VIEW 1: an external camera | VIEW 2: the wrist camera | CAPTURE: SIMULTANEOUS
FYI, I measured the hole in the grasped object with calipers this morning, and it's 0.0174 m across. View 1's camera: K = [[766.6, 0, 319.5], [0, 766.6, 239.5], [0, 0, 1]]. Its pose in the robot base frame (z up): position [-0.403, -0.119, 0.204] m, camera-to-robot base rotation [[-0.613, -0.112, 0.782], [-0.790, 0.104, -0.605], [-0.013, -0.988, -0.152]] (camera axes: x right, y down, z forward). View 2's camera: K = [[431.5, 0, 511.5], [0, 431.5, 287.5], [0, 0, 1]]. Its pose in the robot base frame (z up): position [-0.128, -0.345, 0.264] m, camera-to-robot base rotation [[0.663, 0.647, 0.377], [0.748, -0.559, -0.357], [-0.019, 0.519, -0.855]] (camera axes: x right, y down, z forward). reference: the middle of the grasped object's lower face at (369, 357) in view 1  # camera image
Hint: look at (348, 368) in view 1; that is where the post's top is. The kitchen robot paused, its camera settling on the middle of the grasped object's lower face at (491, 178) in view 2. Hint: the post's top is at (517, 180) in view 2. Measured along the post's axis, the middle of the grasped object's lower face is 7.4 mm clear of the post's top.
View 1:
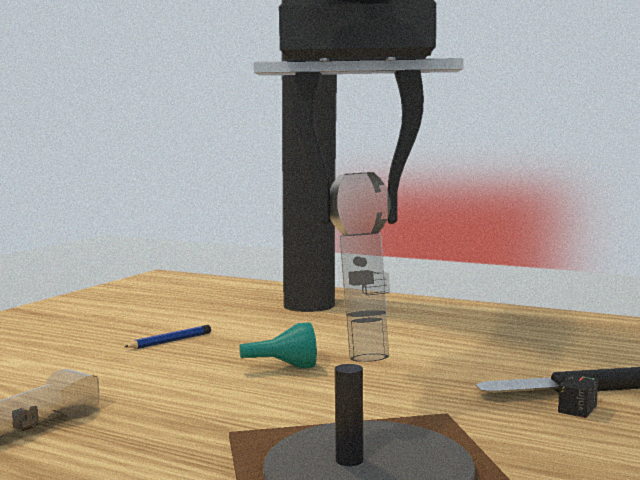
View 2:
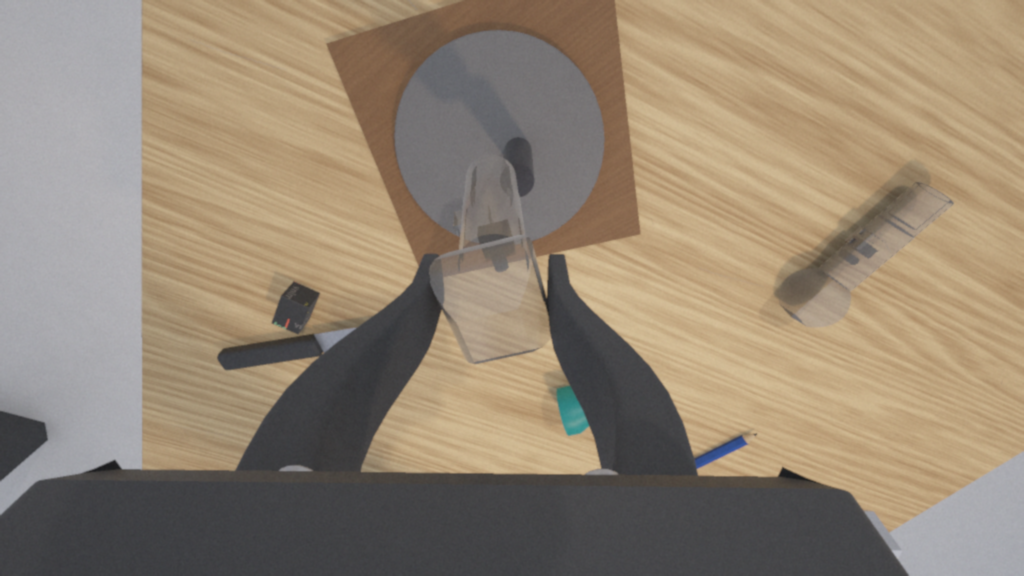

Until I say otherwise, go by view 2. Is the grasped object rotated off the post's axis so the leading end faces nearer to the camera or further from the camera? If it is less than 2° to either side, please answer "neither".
nearer
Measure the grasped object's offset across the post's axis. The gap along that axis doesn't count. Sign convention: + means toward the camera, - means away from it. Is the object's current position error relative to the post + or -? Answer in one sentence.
The error is +.
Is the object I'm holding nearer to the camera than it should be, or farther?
It's nearer than it should be.
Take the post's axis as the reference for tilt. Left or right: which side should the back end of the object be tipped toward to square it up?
Left
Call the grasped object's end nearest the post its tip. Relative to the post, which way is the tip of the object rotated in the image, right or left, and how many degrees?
Left, 5 degrees
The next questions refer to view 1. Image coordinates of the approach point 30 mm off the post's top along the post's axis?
(348, 316)
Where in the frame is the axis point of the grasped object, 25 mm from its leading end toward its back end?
(366, 313)
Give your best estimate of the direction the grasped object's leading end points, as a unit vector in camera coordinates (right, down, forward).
[0.08, 1.00, 0.04]
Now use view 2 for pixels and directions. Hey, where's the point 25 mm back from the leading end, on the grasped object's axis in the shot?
(491, 203)
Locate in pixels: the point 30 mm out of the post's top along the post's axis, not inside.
(516, 203)
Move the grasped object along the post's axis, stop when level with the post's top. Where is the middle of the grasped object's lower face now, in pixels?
(492, 174)
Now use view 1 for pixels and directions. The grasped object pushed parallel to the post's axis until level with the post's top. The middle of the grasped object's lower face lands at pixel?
(369, 370)
